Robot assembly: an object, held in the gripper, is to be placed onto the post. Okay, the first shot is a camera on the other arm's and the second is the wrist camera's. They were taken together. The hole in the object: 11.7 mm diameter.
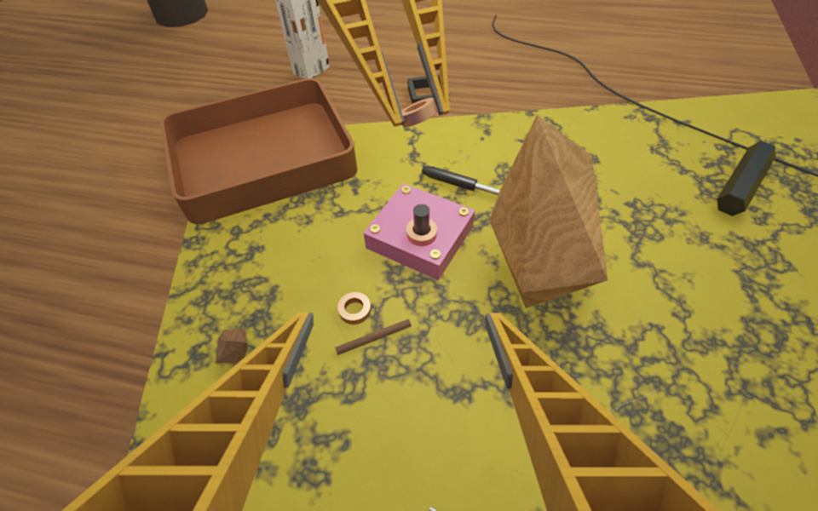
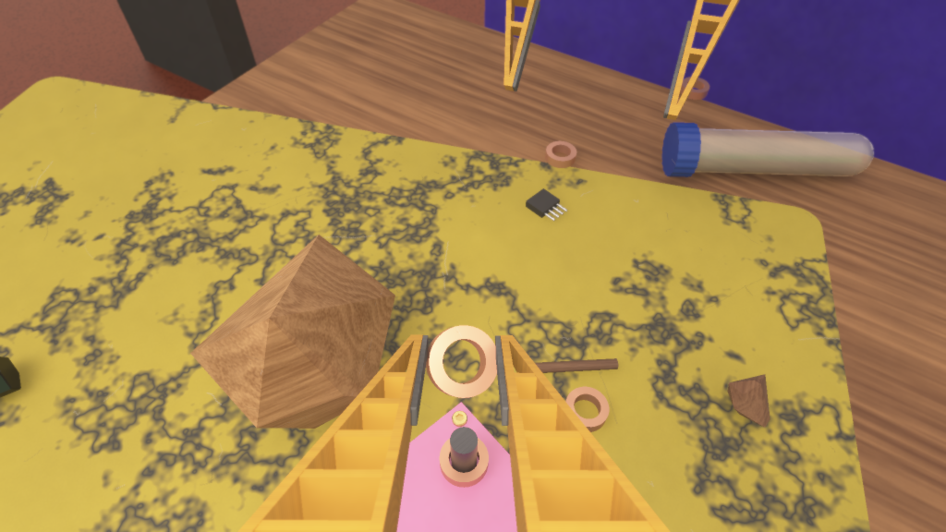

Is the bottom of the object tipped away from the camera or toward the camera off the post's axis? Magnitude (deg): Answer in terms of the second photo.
Away, 29.5 degrees
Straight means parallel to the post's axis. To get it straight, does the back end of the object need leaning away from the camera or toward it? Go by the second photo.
Away from the camera
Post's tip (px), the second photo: [463, 440]
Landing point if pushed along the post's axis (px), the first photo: [421, 206]
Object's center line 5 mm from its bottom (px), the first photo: [416, 108]
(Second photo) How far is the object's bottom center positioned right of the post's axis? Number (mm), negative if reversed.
-1.0
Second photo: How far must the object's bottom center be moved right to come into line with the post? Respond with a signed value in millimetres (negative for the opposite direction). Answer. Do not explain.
1.0
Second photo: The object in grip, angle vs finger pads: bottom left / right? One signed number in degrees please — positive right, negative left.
-13.5
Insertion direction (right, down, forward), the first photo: [0.03, 0.61, 0.79]
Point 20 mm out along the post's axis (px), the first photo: [421, 185]
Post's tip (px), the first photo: [421, 209]
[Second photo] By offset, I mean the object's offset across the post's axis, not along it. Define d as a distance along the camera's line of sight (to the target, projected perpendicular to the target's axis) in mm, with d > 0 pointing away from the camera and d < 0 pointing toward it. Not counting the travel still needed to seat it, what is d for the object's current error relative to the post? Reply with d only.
-2.9
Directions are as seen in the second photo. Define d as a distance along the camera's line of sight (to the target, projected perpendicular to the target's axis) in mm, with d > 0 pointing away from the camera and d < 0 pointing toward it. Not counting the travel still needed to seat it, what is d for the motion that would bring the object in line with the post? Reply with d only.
2.9
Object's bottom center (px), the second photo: [459, 361]
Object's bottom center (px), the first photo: [420, 118]
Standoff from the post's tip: 61.5 mm
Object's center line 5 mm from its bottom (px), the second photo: [463, 361]
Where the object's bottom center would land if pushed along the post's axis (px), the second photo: [461, 448]
